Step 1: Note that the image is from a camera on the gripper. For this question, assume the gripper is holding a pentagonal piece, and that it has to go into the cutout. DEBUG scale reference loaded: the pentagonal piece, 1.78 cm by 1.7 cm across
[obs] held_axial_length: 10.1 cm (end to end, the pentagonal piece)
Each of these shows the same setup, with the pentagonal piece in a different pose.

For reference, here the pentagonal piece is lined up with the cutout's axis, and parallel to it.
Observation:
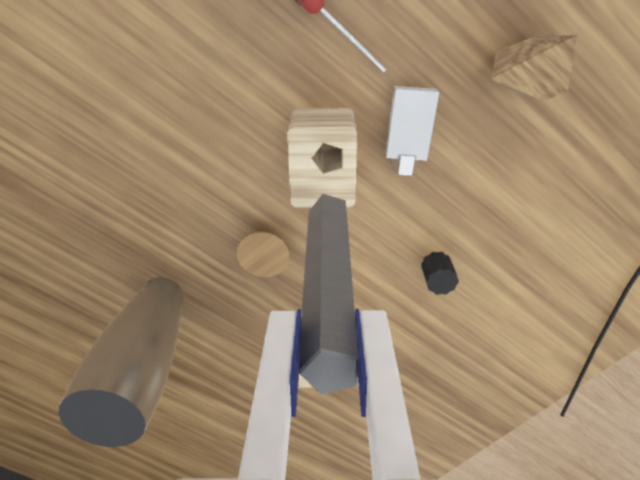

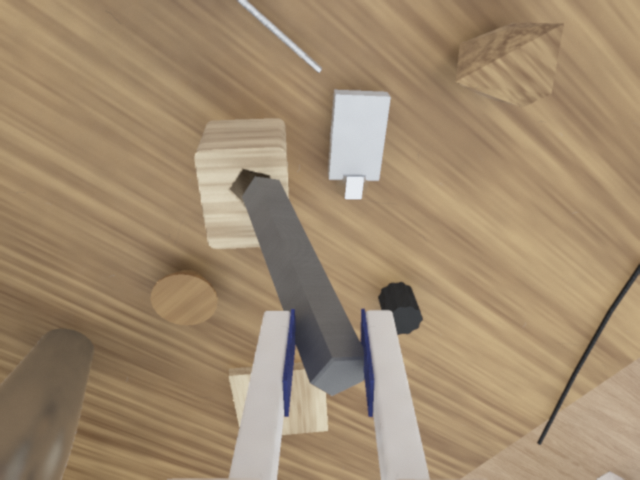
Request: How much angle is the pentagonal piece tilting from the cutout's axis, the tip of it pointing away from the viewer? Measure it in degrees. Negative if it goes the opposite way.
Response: -4

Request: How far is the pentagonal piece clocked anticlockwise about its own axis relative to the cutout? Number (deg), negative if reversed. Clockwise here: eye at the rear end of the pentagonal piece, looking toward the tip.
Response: 0

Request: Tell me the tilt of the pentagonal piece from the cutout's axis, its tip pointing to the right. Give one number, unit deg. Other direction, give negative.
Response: -15
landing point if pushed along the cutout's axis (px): x=262, y=188

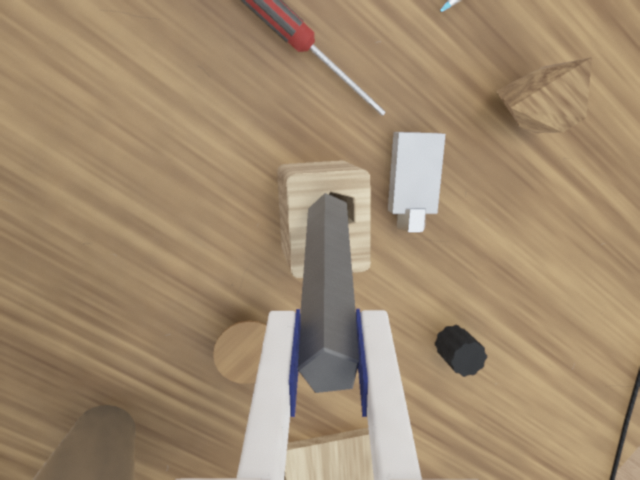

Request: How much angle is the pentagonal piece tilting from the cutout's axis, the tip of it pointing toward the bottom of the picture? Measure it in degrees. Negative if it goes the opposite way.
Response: -15

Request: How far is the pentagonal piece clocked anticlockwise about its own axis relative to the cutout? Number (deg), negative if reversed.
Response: -9

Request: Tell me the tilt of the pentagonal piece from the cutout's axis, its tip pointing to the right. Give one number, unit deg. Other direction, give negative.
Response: 11

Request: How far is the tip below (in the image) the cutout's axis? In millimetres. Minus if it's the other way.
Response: -1.3
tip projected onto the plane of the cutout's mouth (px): x=326, y=209

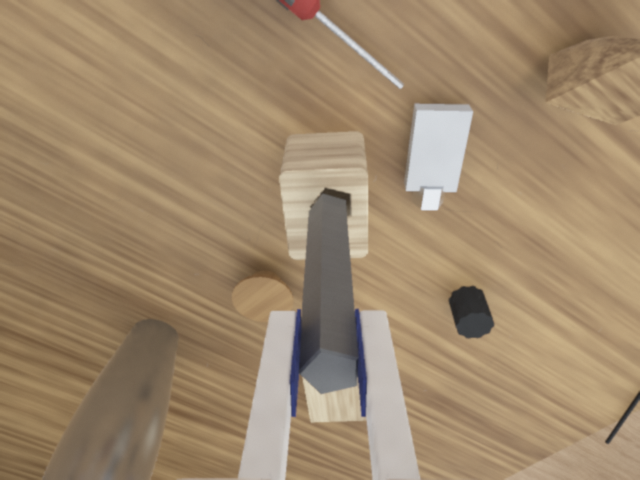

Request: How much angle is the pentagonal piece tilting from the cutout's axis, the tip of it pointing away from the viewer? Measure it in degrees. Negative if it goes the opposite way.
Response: 6

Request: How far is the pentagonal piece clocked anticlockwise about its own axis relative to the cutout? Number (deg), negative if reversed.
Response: -3

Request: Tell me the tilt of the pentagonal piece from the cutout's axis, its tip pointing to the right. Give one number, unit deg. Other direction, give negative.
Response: -1

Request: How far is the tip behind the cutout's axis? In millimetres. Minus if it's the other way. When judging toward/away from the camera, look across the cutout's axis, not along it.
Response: 1.5
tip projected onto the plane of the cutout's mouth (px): x=329, y=208

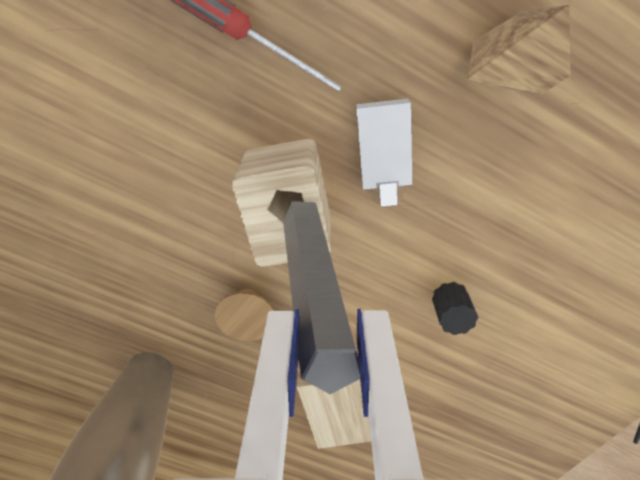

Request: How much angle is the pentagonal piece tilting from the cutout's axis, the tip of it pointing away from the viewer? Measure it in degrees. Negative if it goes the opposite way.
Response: 3

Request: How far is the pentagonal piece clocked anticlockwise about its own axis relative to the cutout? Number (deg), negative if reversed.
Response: 2

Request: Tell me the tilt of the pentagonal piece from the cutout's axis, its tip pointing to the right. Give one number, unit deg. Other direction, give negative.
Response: -7

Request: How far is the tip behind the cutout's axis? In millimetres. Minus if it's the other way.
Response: -1.1
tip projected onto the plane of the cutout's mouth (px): x=303, y=207

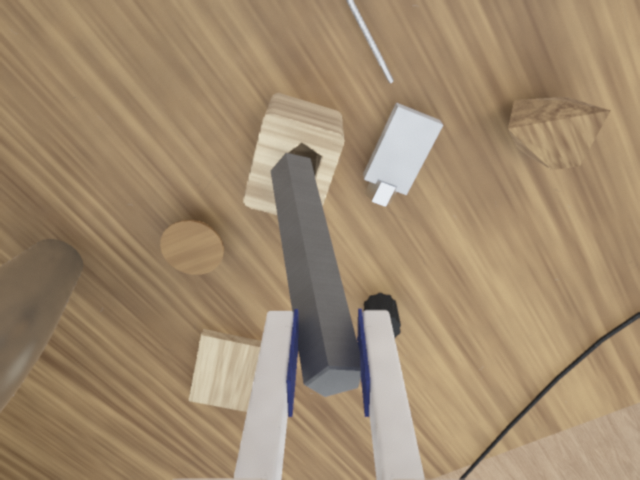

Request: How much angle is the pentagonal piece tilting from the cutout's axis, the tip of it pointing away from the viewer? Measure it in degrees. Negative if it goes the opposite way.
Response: -14

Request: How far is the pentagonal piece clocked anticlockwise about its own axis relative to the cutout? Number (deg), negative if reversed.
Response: 14

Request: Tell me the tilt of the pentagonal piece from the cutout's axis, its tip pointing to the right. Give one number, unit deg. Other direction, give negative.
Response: -13

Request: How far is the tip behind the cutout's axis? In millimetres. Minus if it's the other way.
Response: -6.5
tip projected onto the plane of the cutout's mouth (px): x=295, y=148

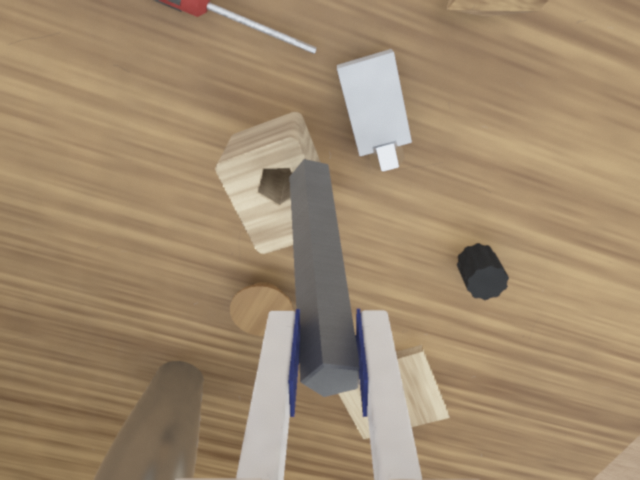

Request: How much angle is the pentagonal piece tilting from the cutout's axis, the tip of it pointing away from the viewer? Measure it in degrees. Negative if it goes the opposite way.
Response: -12

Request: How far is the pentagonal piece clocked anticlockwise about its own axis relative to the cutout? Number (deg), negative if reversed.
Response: -20

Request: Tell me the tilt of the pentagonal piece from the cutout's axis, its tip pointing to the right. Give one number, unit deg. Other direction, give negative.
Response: -7

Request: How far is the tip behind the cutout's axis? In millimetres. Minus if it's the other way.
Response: -8.3
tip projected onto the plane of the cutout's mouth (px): x=310, y=173
